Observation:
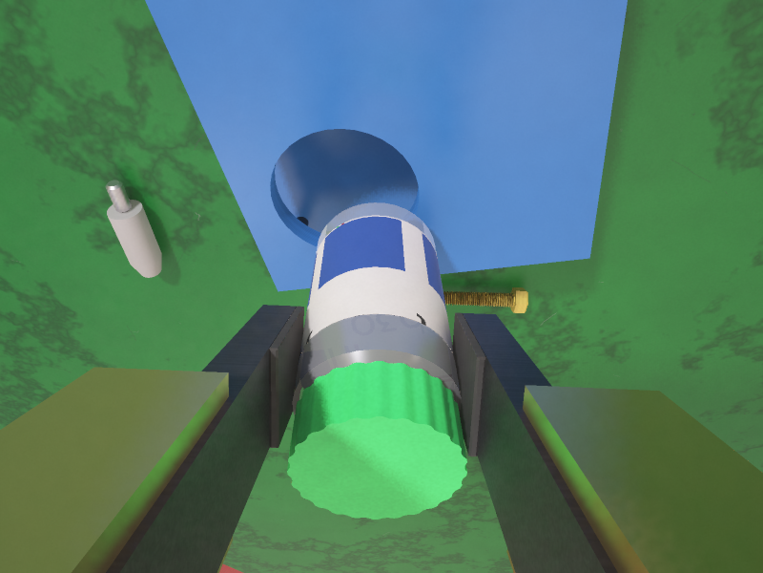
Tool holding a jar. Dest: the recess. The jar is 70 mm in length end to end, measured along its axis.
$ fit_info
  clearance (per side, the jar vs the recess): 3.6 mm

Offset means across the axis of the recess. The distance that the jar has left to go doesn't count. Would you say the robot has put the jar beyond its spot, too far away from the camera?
Yes

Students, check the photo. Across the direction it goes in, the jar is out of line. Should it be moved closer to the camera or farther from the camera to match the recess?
Closer

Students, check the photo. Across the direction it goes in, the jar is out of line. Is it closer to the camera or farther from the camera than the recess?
Farther

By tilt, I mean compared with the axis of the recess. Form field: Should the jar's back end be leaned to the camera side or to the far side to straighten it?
The back end should be leaned 7.5° to the far side.

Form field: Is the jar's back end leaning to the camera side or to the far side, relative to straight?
The back end leans 7.5° to the camera side.

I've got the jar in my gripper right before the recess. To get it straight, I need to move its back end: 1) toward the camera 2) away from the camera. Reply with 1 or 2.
2

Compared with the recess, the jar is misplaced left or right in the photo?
Right

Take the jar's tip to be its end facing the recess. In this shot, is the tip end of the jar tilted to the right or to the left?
It's tilted to the left.

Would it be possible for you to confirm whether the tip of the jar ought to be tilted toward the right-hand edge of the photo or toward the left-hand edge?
It ought to be tilted toward the right-hand edge.
